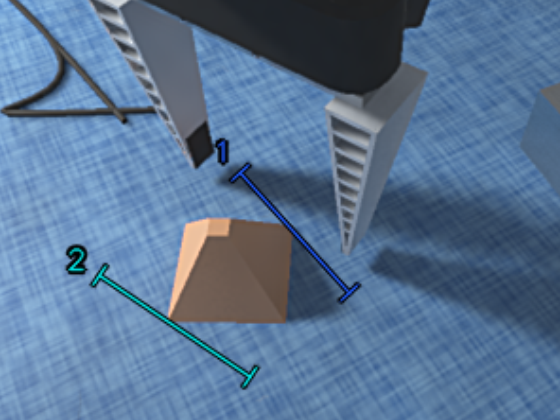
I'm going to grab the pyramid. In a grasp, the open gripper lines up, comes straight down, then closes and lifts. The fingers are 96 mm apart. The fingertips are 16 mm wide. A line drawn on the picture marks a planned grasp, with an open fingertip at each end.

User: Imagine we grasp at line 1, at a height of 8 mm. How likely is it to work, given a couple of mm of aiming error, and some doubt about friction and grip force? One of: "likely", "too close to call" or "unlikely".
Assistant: unlikely
